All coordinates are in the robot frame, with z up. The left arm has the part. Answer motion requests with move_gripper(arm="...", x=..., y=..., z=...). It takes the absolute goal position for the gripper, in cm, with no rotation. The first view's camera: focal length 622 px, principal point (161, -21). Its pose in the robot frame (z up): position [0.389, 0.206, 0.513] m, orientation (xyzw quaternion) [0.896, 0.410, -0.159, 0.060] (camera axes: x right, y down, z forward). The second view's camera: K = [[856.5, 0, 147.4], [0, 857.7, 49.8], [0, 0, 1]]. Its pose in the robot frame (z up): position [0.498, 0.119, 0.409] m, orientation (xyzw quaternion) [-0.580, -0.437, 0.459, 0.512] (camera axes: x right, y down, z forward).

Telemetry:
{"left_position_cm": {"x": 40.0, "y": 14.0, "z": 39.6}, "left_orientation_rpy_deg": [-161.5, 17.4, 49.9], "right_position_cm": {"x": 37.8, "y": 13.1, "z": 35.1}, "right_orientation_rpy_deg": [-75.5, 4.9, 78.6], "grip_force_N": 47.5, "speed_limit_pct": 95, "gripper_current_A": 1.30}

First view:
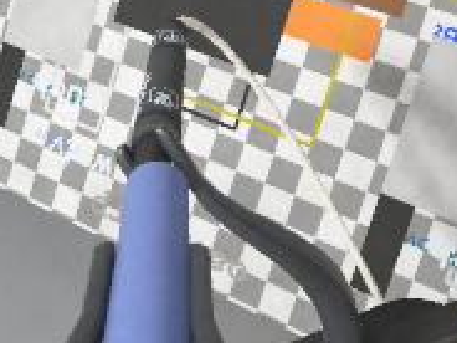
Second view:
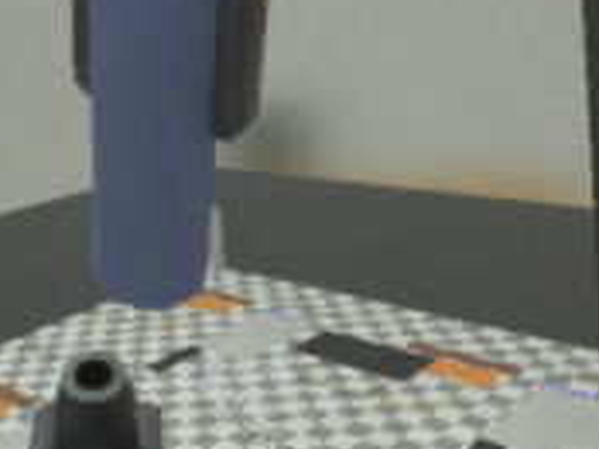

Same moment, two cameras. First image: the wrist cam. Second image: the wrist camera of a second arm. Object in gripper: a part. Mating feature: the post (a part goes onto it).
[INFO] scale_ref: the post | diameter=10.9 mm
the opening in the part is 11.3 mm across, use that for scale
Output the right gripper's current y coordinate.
13.1
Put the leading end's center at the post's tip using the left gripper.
move_gripper(arm="left", x=39.9, y=13.2, z=38.3)
